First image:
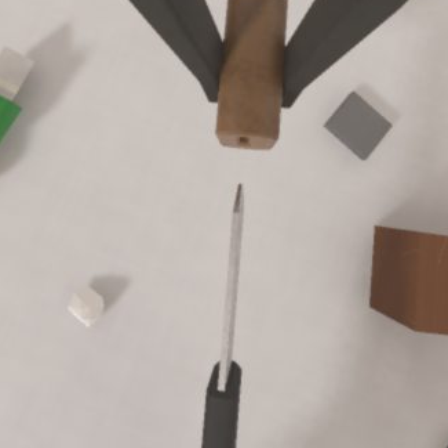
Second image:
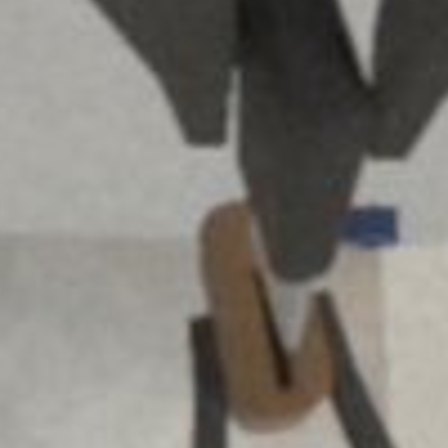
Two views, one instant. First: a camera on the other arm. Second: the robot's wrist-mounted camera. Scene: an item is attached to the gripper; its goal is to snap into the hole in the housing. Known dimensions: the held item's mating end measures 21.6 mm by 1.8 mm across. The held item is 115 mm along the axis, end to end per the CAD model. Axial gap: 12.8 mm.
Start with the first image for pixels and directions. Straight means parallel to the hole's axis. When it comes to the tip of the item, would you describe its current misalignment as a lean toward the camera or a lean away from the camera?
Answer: Toward

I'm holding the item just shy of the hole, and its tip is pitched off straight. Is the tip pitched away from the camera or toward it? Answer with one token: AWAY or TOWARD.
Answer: TOWARD

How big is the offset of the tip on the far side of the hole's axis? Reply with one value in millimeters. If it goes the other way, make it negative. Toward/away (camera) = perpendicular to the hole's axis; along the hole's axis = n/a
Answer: +3

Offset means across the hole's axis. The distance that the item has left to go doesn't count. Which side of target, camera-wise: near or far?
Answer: Far.

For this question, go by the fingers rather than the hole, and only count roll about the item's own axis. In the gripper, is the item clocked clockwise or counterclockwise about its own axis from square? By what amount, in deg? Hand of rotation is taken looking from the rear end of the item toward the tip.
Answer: Counterclockwise, 20.9°

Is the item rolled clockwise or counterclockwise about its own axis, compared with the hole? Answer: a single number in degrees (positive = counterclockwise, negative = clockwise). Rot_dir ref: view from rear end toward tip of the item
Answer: +4.2
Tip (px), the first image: (240, 183)
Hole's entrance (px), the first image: (244, 141)
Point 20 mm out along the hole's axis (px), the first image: (238, 206)
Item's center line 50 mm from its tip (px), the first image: (227, 350)
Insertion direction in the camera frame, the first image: [0.09, -0.98, 0.16]
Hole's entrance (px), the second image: (273, 325)
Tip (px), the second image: (271, 297)
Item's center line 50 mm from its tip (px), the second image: (282, 220)
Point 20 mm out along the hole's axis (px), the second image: (277, 308)
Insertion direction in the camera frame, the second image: [0.02, 0.24, 0.97]
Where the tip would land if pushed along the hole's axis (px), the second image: (269, 309)
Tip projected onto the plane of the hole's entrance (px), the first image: (244, 142)
